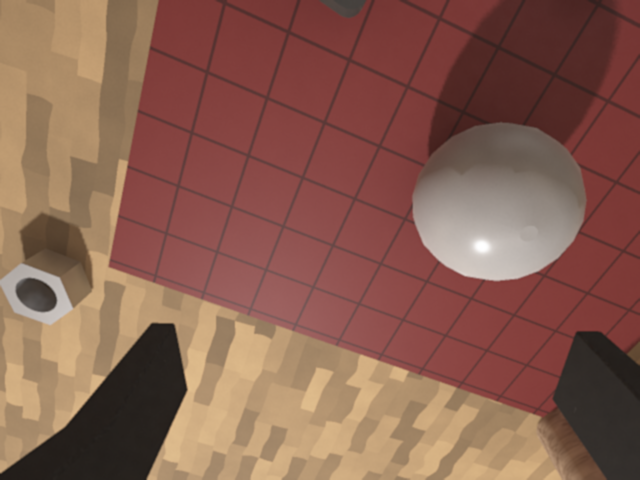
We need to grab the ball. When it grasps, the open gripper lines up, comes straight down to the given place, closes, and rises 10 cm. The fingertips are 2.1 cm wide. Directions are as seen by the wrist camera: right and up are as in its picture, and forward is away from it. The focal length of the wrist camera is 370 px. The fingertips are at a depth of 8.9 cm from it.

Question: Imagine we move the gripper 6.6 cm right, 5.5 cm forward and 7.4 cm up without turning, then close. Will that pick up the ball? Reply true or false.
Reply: false

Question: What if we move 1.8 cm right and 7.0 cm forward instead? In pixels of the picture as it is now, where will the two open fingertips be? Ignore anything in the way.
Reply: (283, 307) and (497, 311)

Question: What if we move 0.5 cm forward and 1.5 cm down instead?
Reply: (188, 409) and (550, 418)

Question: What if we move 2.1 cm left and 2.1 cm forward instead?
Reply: (140, 336) and (446, 342)

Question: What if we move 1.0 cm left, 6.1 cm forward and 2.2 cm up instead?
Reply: (214, 258) and (439, 261)

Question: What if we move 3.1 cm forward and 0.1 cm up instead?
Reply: (216, 327) and (500, 332)

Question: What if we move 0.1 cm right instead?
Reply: (185, 358) and (567, 367)

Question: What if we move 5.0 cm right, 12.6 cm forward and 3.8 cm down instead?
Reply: (347, 354) and (506, 357)

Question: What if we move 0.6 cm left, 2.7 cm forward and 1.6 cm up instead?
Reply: (193, 282) and (486, 287)
